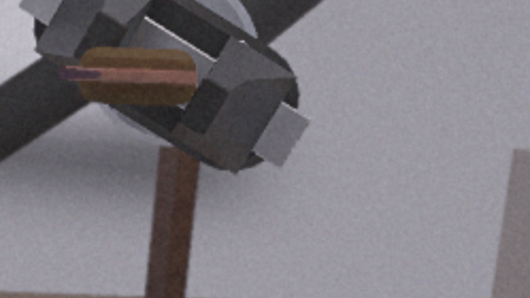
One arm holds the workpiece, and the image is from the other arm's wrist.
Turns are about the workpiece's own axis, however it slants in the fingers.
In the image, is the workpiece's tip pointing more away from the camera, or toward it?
toward
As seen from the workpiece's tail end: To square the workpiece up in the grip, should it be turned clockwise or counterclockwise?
counterclockwise
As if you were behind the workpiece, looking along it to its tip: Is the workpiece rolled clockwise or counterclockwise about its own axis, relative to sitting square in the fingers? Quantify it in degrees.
30 degrees clockwise
